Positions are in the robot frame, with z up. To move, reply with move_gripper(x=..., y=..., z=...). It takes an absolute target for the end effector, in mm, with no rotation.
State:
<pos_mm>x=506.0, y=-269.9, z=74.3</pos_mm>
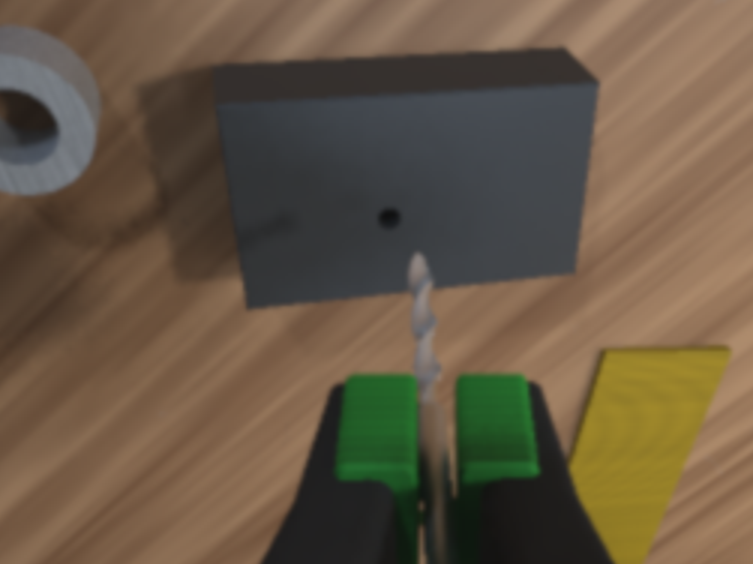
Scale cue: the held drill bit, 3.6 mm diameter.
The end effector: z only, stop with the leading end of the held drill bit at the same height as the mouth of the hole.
move_gripper(x=506.0, y=-269.9, z=51.4)
